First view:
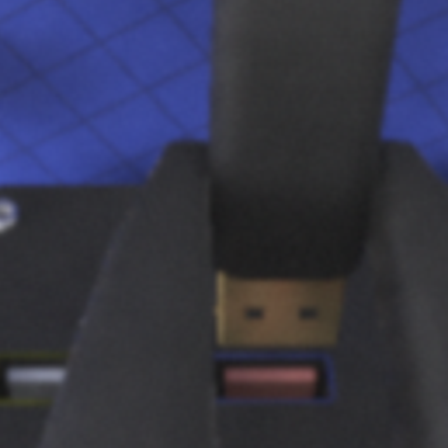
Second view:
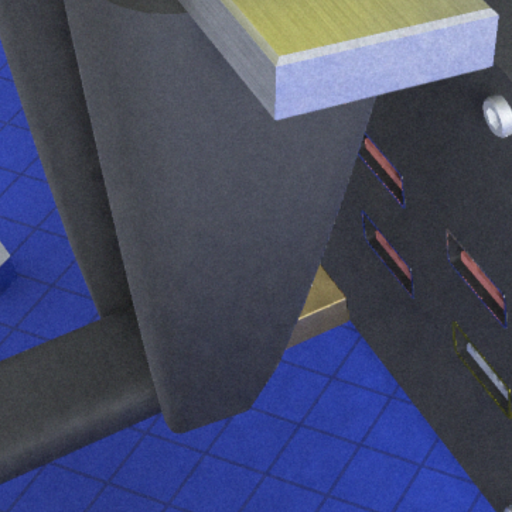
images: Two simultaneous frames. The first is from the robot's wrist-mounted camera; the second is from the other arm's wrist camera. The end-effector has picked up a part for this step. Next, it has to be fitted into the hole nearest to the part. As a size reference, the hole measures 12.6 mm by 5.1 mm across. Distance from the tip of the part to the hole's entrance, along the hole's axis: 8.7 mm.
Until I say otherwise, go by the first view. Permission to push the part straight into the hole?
Yes. It's lined up and straight, so slide it straight in.
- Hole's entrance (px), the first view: [271, 378]
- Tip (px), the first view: [276, 328]
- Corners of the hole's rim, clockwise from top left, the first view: [211, 357], [327, 357], [332, 399], [213, 399]
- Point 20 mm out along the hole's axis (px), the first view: [281, 258]
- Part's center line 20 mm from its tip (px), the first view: [288, 197]
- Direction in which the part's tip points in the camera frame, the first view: [0.00, 0.81, 0.59]
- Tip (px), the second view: [326, 280]
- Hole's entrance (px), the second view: [387, 254]
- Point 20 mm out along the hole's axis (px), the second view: [244, 316]
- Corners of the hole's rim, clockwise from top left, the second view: [362, 211], [410, 269], [413, 297], [366, 239]
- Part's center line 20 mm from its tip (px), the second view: [177, 344]
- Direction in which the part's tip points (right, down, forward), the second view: [0.82, -0.39, 0.42]
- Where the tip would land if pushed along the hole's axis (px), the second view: [387, 254]
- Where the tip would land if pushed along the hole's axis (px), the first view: [272, 377]
